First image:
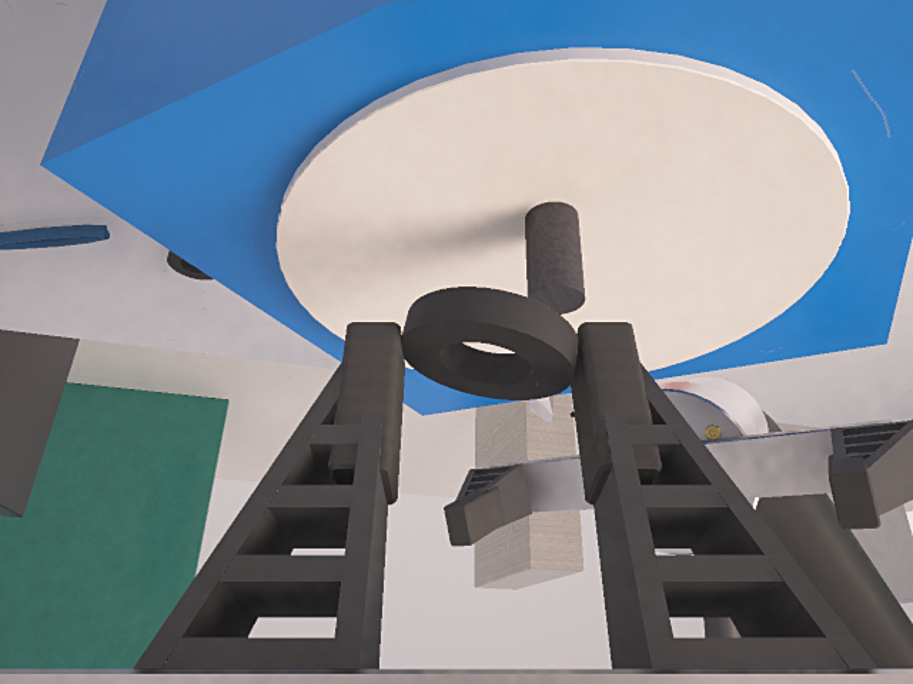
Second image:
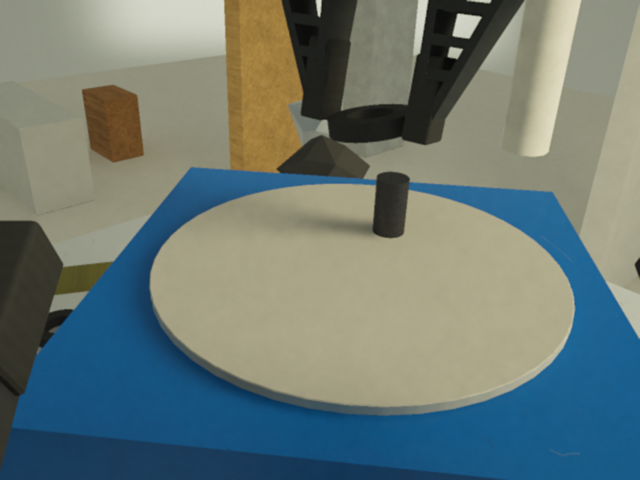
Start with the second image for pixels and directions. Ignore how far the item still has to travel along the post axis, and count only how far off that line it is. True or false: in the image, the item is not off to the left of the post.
False
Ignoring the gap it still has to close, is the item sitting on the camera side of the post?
No
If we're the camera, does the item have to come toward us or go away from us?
toward us
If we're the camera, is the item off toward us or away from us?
away from us
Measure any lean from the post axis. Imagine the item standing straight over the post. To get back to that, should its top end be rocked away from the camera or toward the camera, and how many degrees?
Toward the camera, 4 degrees.
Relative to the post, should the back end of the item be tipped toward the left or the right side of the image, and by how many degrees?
Toward the right side, 9 degrees
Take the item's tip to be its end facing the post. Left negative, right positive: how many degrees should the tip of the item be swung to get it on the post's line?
-9°
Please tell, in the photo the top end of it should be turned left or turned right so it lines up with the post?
right
